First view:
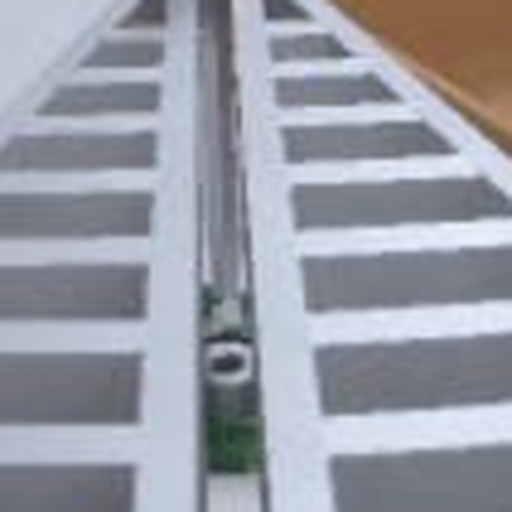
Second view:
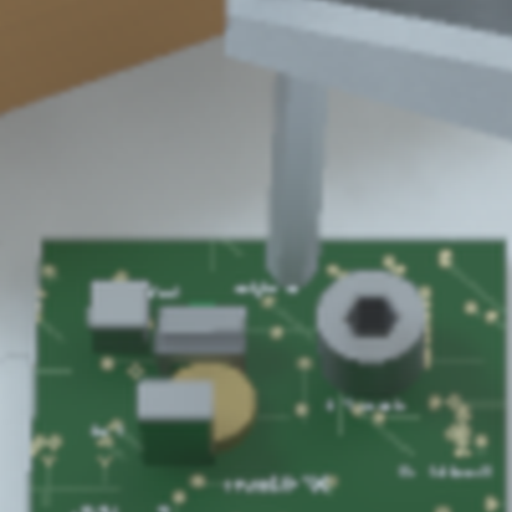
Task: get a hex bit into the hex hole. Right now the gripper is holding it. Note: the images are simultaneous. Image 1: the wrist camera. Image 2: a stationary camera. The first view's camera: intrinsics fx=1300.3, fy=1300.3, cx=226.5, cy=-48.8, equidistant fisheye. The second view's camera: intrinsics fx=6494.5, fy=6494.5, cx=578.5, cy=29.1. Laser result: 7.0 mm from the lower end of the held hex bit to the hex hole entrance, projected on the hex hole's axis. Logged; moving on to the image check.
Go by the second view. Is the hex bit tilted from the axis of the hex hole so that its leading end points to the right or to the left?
Left

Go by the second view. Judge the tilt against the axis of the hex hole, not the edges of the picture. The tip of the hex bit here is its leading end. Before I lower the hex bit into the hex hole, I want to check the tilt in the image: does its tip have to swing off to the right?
Yes

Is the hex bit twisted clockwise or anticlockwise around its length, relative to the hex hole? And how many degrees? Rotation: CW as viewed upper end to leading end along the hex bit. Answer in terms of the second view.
Hard to tell from this view: probably between 4° clockwise and 24° anticlockwise. I'd look again from closer, or from another side.

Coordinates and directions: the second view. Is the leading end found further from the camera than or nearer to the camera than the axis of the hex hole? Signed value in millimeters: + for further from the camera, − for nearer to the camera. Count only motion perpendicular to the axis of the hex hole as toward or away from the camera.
0

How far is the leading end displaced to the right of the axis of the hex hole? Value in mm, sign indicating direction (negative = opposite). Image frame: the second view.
-6

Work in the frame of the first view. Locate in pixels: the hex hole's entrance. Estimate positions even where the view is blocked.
(227,362)

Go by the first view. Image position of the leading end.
(225,291)

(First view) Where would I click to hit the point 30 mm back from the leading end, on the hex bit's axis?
(217,88)

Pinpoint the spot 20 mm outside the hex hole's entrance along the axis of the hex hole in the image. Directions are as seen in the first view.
(222,230)

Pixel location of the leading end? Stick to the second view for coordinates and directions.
(292,268)

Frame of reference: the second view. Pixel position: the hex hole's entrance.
(371,315)

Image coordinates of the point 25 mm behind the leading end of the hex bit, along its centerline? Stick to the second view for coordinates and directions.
(301,96)

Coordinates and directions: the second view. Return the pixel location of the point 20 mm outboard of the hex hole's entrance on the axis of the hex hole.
(366,180)

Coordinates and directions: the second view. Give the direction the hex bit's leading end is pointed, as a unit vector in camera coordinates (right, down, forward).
[-0.07, 0.59, 0.81]

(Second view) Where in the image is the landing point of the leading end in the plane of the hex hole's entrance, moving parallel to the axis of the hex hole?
(294,314)

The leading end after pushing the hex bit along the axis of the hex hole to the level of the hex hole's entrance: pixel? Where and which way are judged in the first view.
(226,334)
